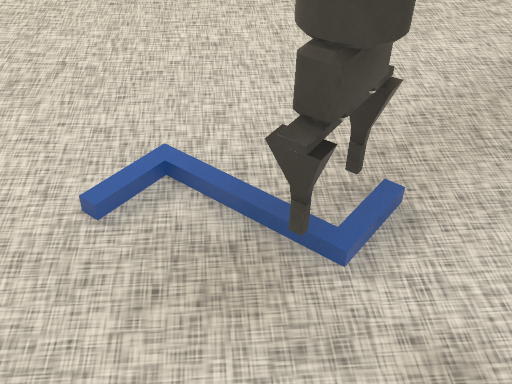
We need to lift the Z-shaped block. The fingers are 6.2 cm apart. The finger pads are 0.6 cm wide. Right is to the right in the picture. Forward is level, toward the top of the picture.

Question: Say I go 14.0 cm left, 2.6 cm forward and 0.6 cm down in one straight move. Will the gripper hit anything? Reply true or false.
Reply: false
